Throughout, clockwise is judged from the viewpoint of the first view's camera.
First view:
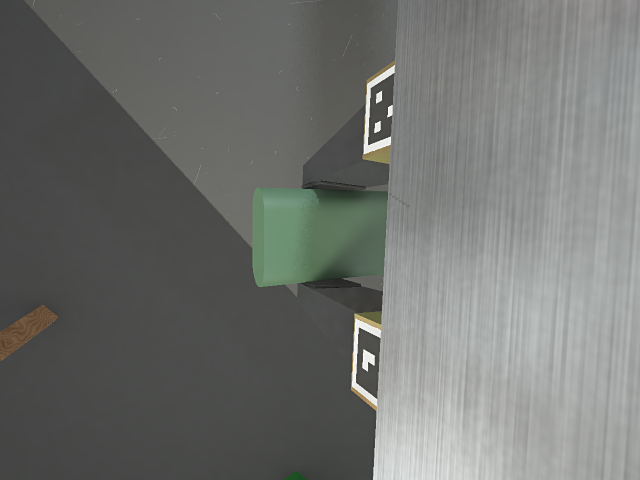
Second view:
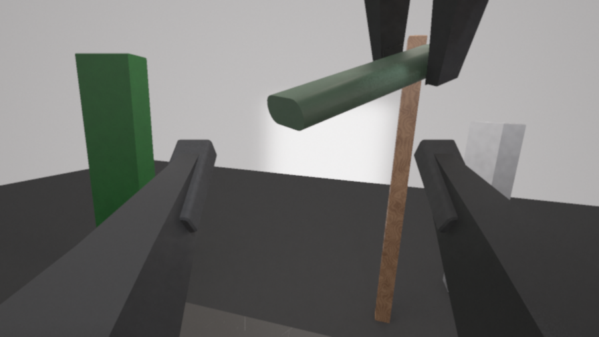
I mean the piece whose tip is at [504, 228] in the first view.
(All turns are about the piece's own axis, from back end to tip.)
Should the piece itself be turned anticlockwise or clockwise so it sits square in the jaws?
Anticlockwise
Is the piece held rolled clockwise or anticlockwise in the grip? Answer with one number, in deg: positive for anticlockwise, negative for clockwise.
-8
